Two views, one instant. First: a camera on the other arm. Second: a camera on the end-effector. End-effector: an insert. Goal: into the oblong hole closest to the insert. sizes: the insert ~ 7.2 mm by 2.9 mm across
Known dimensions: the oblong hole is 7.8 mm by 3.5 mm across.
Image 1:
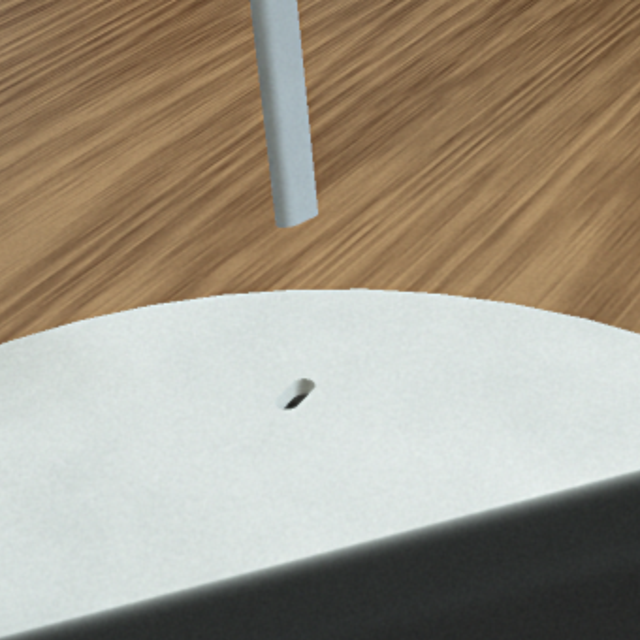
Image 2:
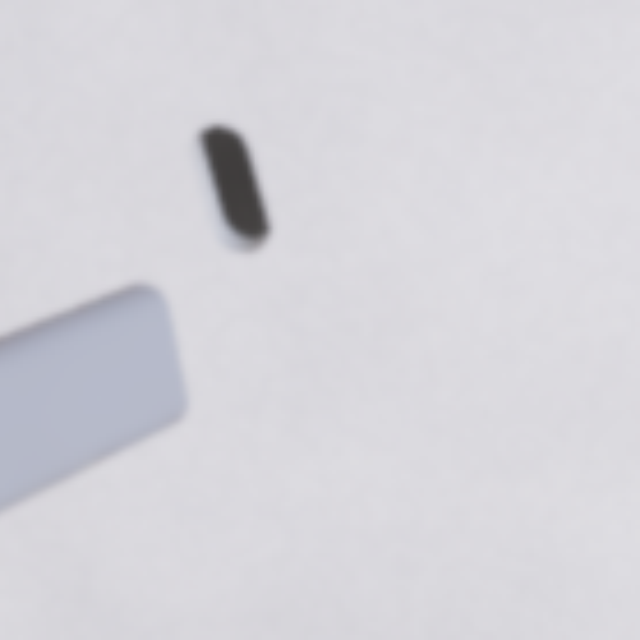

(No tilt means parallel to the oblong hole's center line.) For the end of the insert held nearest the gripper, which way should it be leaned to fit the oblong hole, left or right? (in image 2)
right

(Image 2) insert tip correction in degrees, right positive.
-13

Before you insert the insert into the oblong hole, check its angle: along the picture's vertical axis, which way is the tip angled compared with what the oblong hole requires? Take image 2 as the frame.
Down

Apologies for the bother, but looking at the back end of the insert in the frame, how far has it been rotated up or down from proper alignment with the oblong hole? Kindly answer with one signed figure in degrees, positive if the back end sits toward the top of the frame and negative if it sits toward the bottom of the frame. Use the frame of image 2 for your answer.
+9°

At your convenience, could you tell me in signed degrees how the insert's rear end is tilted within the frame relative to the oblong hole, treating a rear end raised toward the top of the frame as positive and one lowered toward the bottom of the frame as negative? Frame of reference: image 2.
+9°

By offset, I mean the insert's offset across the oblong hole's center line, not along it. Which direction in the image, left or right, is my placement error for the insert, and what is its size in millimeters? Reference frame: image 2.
Right, 2 mm

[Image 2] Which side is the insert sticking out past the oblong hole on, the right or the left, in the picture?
right

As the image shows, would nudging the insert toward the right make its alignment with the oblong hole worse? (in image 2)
Yes
